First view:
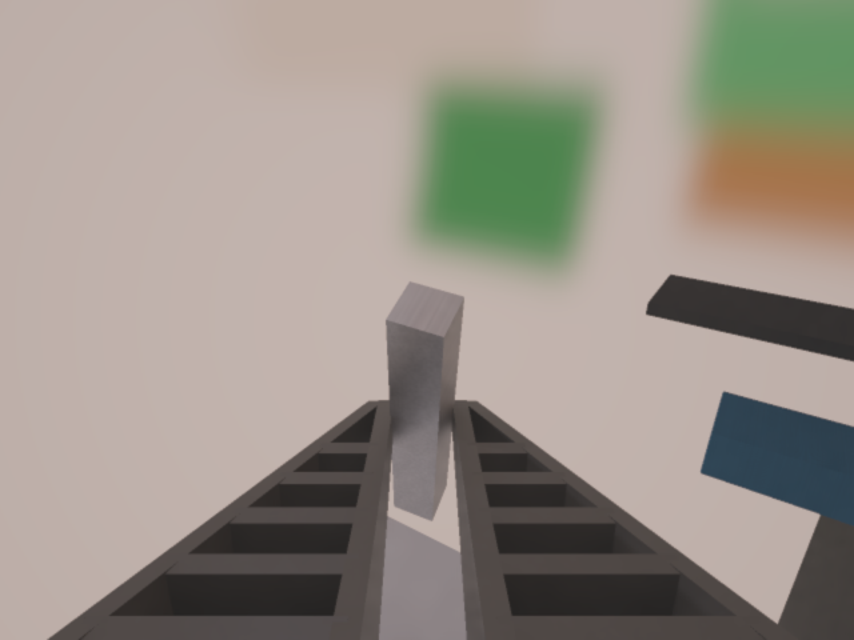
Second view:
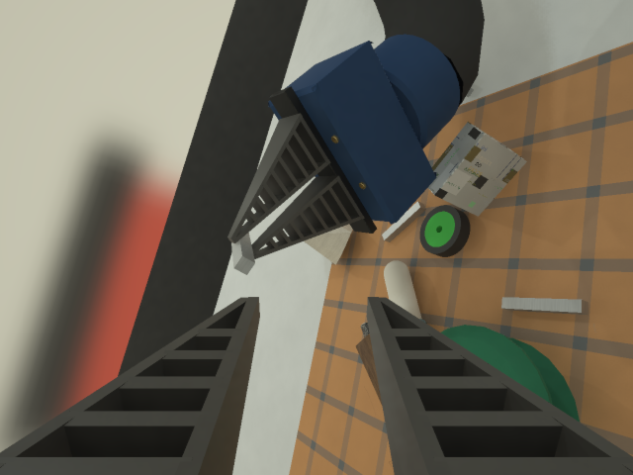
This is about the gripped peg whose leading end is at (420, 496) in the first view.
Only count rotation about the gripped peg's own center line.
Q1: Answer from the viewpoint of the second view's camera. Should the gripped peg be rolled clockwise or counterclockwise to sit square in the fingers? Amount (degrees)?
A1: clockwise, 22°

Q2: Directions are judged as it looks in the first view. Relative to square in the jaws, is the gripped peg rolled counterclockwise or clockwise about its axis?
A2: clockwise
